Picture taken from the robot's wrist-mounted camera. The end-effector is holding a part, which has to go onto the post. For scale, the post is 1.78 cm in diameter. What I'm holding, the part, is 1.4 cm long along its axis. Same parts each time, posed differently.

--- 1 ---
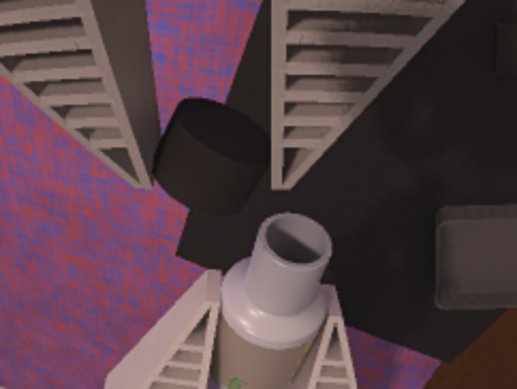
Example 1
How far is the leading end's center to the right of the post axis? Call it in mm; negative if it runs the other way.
-24.5
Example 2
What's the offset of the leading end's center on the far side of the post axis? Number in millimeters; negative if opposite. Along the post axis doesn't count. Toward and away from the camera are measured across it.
0.5
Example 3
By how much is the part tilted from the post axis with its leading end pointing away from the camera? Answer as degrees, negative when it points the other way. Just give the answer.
-11
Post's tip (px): [296, 239]
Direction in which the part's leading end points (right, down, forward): [-0.49, 0.73, 0.48]

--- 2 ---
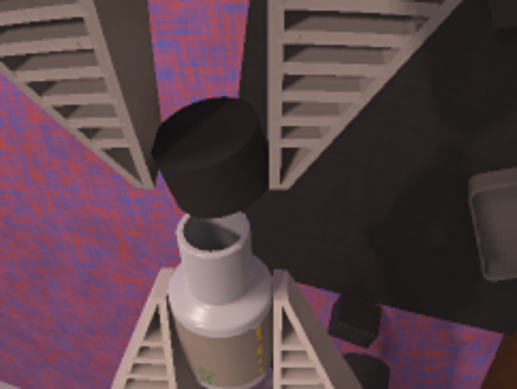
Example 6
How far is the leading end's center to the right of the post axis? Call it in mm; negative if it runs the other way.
3.3
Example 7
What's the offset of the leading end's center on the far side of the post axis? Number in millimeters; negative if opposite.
0.7
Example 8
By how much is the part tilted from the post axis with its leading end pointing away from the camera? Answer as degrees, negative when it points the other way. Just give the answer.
1
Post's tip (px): [213, 228]
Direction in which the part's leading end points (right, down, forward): [0.20, 0.66, 0.72]

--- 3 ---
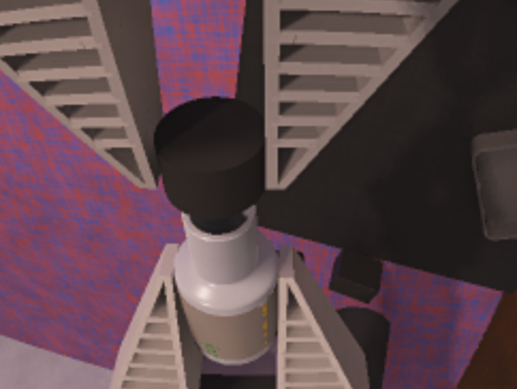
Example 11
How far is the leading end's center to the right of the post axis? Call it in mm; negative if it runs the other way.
0.0
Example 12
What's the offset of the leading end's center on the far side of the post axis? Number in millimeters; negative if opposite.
0.0
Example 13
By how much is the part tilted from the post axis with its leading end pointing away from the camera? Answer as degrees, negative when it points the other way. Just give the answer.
0
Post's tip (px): [219, 210]
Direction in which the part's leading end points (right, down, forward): [-0.02, 0.65, 0.76]

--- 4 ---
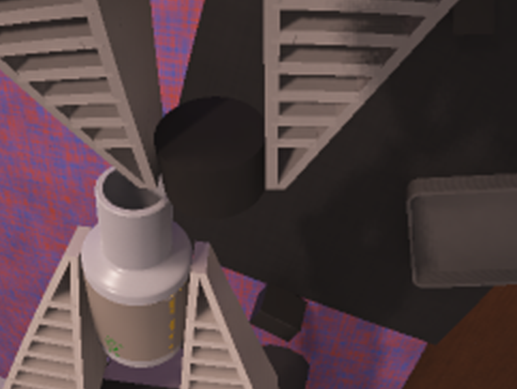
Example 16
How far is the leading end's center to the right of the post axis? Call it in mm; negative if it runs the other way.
17.9
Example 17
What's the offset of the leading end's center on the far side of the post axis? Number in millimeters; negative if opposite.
0.3
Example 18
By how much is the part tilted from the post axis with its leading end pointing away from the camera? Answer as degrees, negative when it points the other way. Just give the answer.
4
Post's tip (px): [134, 186]
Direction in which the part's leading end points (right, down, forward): [-0.02, 0.65, 0.76]

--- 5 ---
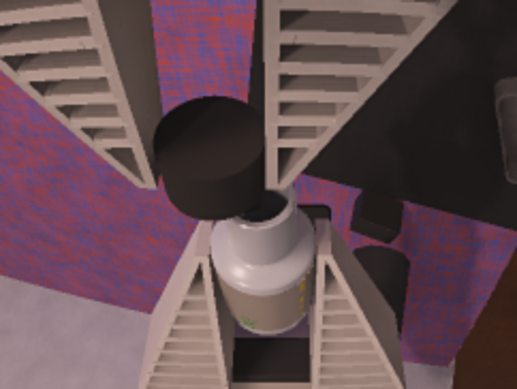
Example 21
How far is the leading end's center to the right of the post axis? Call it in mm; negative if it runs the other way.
-8.7
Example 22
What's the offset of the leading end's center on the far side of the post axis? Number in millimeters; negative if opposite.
1.8
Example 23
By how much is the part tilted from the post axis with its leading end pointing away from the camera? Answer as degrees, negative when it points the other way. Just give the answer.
-2
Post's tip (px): [257, 195]
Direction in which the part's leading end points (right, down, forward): [-0.01, 0.56, 0.83]

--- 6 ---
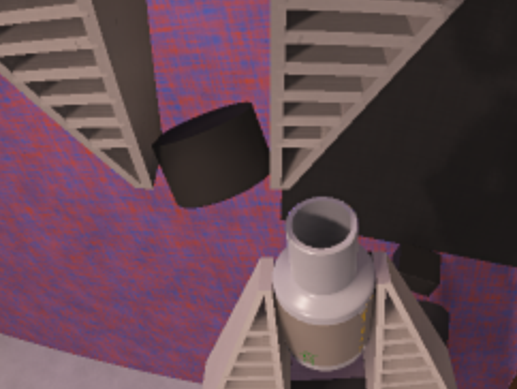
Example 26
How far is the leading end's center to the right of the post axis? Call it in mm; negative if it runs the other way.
-20.3
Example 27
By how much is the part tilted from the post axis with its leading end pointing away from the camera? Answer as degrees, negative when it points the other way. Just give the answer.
-28
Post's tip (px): [321, 223]
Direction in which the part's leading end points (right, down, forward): [0.33, 0.87, 0.36]

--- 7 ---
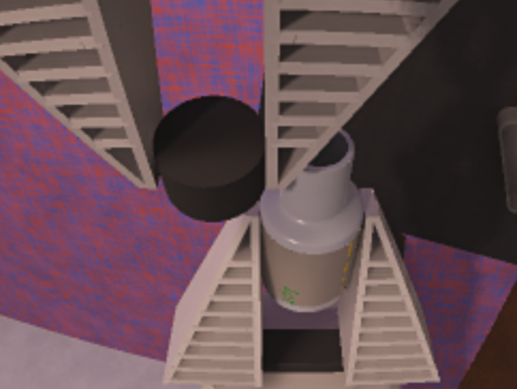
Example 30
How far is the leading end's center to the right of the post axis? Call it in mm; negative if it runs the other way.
-23.6
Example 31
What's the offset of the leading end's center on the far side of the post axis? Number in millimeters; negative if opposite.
-12.0
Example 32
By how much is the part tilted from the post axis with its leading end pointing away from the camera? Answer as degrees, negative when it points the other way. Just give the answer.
9
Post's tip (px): [318, 144]
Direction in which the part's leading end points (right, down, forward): [-0.02, 0.49, 0.87]

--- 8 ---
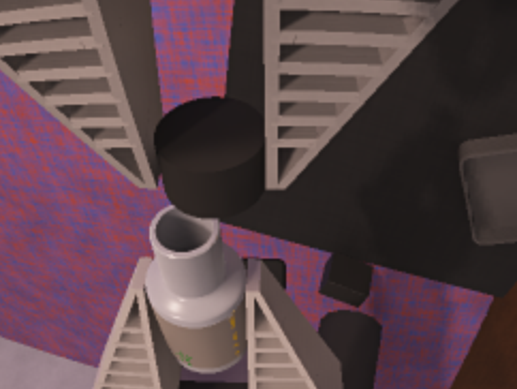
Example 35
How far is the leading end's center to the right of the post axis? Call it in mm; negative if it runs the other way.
9.0
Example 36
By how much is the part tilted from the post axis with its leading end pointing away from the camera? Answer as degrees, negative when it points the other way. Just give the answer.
0
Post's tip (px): [184, 228]
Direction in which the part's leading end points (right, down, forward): [-0.02, 0.65, 0.76]
